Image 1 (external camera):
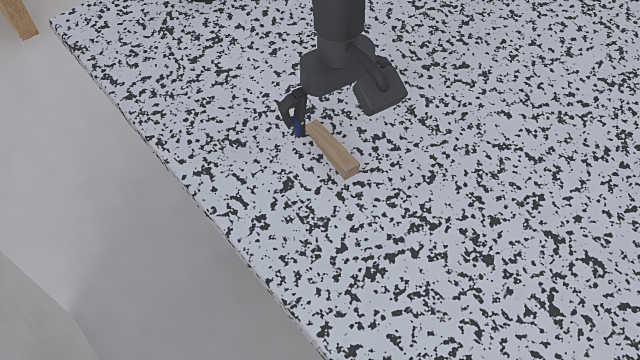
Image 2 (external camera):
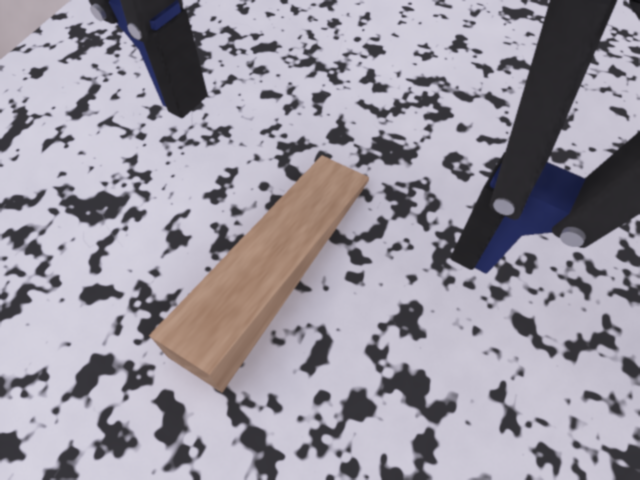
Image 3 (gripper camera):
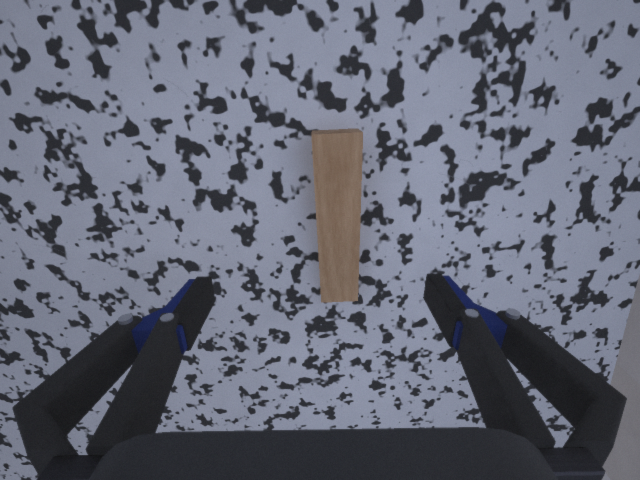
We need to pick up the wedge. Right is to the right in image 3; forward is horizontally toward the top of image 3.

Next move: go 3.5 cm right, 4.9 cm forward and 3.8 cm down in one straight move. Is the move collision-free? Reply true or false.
true
